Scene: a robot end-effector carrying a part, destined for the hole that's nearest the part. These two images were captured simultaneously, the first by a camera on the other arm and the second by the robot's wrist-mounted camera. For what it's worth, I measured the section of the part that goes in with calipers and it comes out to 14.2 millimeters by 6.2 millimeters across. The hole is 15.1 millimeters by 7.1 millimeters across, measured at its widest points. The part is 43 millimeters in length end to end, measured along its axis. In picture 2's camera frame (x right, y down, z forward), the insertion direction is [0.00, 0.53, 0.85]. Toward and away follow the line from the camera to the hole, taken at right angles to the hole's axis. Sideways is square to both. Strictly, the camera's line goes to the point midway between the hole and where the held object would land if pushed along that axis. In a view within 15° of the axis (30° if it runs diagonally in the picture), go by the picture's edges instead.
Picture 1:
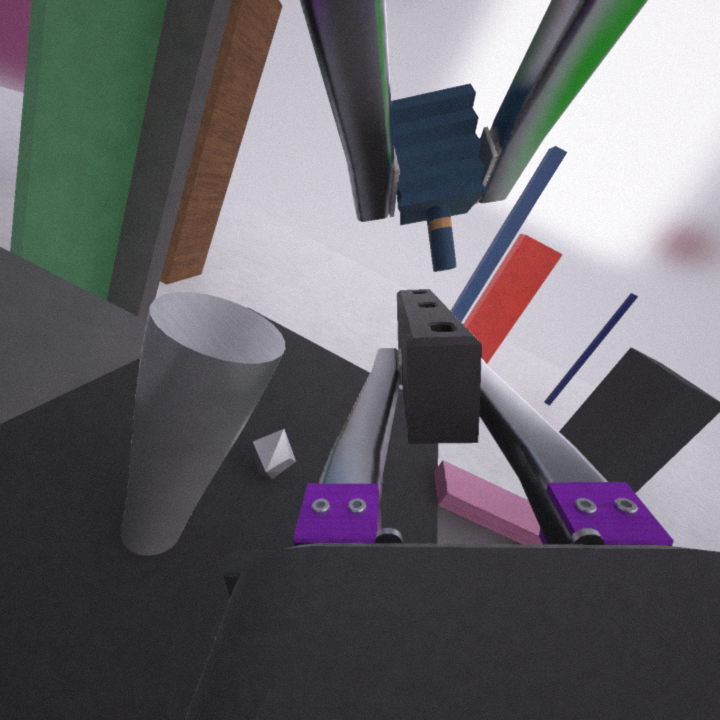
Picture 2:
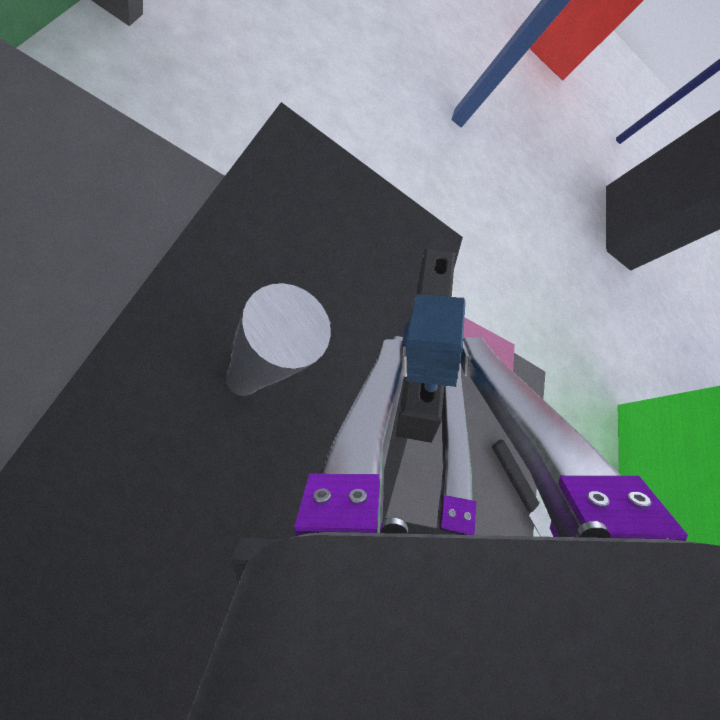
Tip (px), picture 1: (444,269)
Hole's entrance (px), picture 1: (441,326)
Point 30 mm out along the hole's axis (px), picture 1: (442,230)
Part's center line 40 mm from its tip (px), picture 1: (427,129)
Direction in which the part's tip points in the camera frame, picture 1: [0.16, 0.98, 0.15]
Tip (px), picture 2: (431,381)
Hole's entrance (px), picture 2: (427,389)
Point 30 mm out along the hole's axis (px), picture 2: (436,360)
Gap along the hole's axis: 19 mm
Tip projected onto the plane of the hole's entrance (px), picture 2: (426,397)
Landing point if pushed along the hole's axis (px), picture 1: (444,329)

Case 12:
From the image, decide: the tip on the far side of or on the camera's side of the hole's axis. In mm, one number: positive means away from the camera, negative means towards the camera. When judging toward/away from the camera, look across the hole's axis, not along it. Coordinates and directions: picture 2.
-5

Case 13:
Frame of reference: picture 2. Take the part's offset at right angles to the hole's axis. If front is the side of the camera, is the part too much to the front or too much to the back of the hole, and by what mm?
Too much to the front, 5 mm.

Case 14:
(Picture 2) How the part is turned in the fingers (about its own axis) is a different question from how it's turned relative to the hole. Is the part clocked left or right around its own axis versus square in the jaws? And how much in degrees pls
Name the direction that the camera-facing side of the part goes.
Left, 10 degrees

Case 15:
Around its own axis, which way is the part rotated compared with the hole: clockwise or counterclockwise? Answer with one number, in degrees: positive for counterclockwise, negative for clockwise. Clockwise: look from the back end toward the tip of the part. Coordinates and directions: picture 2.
-1

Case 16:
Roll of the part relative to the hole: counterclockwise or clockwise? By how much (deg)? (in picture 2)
Clockwise, 1 degree

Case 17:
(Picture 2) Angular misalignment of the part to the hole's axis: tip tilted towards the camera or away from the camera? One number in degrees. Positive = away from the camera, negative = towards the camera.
-6

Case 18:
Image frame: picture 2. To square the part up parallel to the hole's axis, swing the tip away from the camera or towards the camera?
Away
